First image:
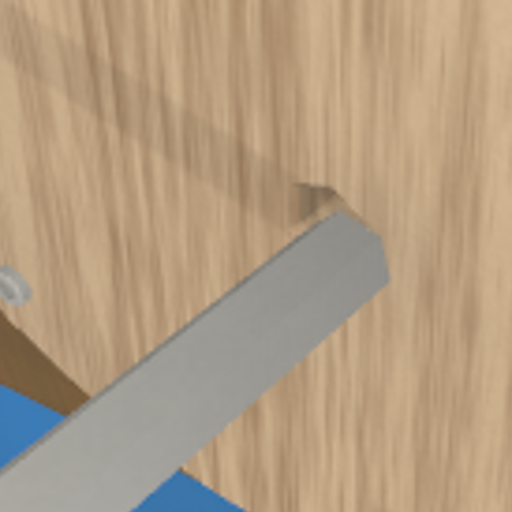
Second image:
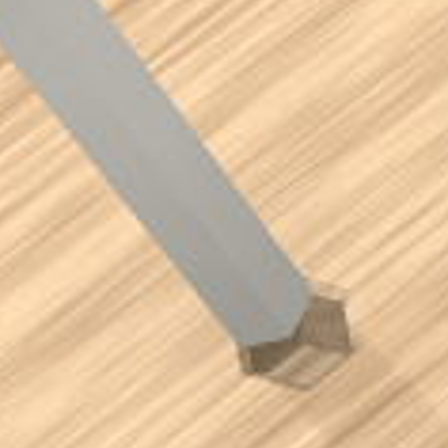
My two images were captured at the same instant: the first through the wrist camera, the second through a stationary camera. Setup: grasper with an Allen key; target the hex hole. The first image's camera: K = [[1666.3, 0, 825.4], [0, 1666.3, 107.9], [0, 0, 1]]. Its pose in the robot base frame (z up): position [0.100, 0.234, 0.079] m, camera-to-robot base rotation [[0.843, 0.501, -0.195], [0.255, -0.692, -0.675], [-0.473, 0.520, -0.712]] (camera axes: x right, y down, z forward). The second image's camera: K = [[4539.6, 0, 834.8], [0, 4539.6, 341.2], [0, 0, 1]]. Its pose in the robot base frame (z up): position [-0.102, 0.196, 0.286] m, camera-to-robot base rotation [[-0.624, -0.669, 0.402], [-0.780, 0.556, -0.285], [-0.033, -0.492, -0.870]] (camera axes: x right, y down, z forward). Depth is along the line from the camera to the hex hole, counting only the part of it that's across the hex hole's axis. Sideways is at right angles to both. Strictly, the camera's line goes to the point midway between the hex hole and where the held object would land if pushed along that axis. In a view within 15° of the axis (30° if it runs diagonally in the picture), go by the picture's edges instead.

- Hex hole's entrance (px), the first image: (331, 231)
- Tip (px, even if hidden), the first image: (353, 251)
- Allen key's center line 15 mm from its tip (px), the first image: (220, 361)
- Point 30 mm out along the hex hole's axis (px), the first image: (0, 507)
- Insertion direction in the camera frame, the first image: [0.47, -0.52, 0.71]
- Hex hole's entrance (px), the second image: (296, 331)
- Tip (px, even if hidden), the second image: (265, 304)
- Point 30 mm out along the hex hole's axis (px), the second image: (232, 99)
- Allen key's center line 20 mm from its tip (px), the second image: (163, 172)
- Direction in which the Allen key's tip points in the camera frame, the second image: [0.23, 0.43, 0.87]
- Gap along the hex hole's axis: 1 mm
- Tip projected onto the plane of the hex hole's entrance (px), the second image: (267, 310)
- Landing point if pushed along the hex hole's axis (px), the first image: (360, 245)

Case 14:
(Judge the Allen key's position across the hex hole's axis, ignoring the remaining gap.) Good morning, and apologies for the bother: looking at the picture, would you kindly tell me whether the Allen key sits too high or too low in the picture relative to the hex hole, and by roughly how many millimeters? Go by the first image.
Too low, by 2 mm

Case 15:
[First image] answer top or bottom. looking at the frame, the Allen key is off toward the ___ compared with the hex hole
bottom

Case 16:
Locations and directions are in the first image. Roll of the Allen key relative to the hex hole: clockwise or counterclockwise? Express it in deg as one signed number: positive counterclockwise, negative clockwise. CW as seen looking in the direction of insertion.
22

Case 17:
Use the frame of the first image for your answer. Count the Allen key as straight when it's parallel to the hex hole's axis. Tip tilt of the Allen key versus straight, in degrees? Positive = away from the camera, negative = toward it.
+12°

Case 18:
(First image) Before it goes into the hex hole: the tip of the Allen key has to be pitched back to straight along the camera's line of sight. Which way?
Toward the lens

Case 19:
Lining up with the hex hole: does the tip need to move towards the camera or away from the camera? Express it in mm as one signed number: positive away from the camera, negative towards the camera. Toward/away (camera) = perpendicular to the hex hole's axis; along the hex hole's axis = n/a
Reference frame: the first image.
2

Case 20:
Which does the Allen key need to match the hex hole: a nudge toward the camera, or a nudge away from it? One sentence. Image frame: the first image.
It needs a nudge away from the camera.

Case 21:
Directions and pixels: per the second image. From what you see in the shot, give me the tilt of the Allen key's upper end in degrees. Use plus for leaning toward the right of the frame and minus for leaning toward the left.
-12°

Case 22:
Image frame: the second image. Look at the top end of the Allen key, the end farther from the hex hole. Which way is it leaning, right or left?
Left
